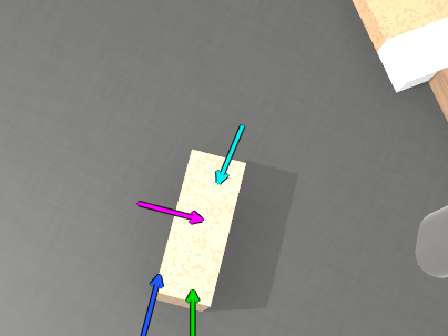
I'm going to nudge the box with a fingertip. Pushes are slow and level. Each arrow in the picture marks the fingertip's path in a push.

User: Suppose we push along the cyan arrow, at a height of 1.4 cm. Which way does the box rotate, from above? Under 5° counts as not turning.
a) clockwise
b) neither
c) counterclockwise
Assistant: b
